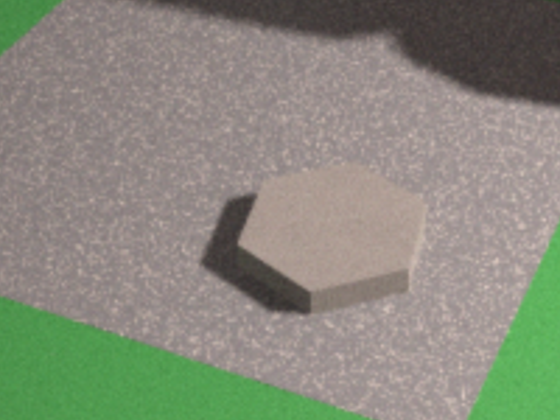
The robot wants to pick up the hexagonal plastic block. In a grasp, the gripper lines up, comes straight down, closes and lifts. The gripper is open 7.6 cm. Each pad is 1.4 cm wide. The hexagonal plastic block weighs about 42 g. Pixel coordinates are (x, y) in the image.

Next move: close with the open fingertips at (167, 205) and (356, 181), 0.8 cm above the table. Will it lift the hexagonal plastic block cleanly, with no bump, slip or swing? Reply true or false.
false
